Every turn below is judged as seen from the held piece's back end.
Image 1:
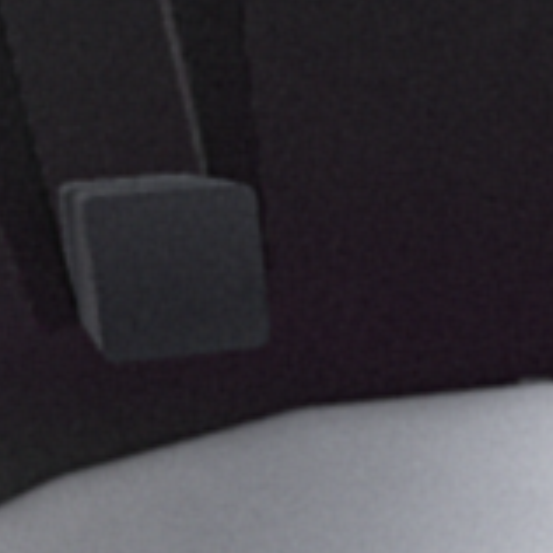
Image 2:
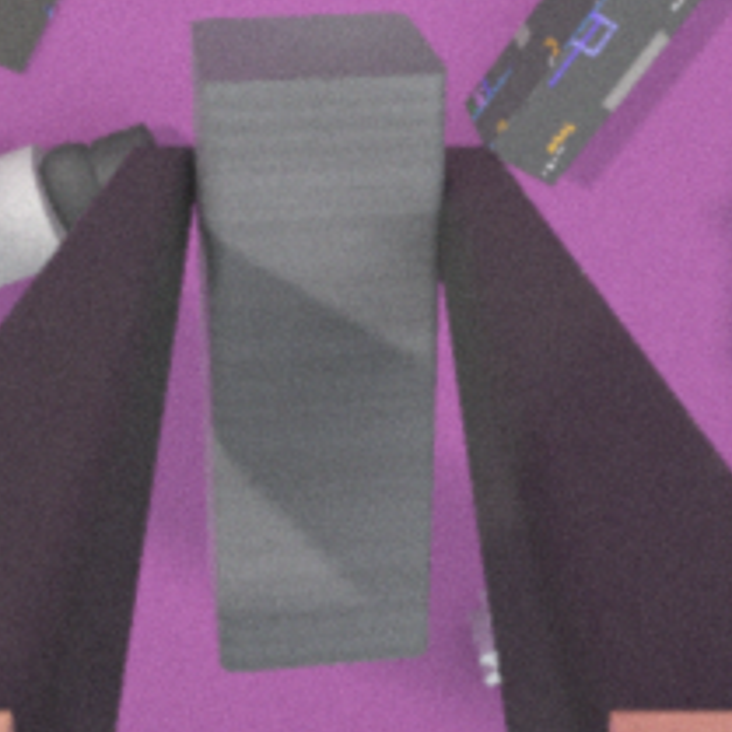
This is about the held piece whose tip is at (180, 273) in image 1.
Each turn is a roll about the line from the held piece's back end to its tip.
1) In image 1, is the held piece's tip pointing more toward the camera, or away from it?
Toward

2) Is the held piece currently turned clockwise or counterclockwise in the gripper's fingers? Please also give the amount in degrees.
7.3° counterclockwise
